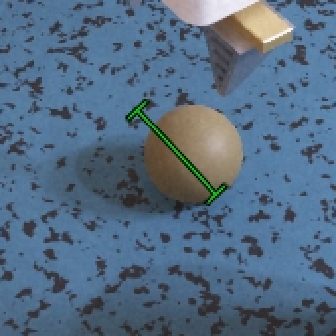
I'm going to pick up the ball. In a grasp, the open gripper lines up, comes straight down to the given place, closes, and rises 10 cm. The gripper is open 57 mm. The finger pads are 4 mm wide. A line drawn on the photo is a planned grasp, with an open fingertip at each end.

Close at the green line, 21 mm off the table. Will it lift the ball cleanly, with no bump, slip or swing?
Yes.
